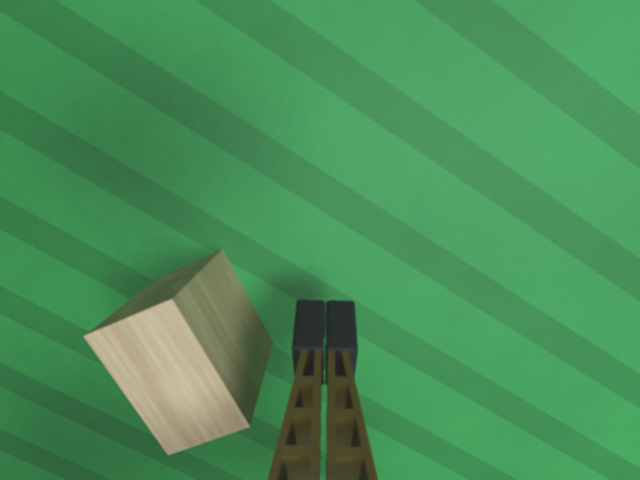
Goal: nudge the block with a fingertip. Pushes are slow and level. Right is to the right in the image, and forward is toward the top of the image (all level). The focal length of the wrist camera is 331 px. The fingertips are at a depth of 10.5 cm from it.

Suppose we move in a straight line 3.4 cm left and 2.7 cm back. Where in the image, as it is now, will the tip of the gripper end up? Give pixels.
[224, 389]

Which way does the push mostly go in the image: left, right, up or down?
left

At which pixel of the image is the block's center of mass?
[198, 340]

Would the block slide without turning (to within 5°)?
No
